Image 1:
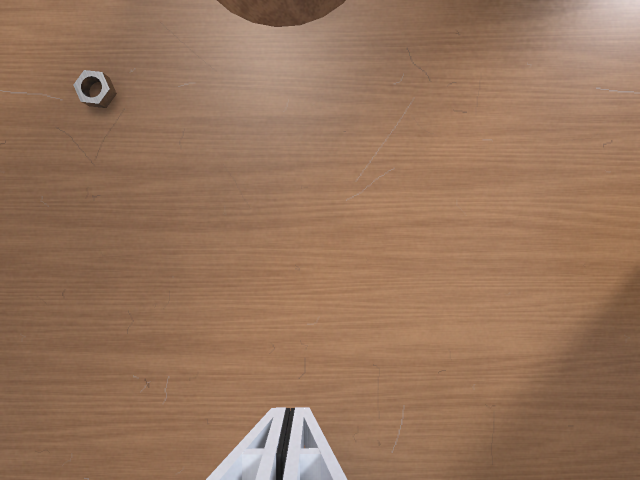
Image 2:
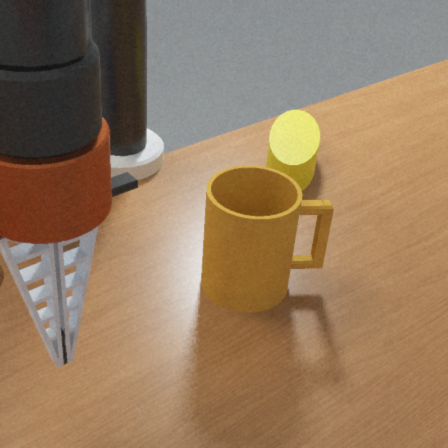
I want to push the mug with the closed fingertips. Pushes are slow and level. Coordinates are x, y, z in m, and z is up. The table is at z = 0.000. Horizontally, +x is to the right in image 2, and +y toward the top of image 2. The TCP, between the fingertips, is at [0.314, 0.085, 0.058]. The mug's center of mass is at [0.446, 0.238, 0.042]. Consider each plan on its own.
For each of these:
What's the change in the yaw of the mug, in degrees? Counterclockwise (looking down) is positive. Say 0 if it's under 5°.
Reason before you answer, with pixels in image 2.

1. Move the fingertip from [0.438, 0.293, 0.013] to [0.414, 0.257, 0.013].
Center of mass: [255, 244]
Path: [242, 231] to [215, 254]
Looking along the push, its line passes 0.038 m right of the center of mass.
Pushing on the right turns it counterclockwise.
Answer: 26

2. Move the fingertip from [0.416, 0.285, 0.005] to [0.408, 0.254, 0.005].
Center of mass: [255, 244]
Path: [217, 242] to [208, 263]
Looking along the push, its line passes 0.041 m right of the center of mass.
Pushing on the right turns it counterclockwise.
Answer: 17

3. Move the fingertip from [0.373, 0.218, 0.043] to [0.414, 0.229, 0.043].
Center of mass: [255, 244]
Path: [167, 254] to [217, 248]
The line of the push goes through the center of mass.
That leaves almost no lever to turn it.
Answer: 0

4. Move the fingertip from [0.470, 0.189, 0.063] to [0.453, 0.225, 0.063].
Center of mass: [255, 244]
Path: [292, 264] to [268, 235]
Looking along the push, its line passes 0.001 m right of the center of mass.
That leaves almost no lever to turn it.
Answer: 0

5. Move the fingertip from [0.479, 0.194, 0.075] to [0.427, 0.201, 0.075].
Center of mass: [255, 244]
Path: [304, 247] to [237, 238]
Looking along the push, its line passes 0.039 m left of the center of mass.
Pushing on the left turns it clockwise.
Answer: -27
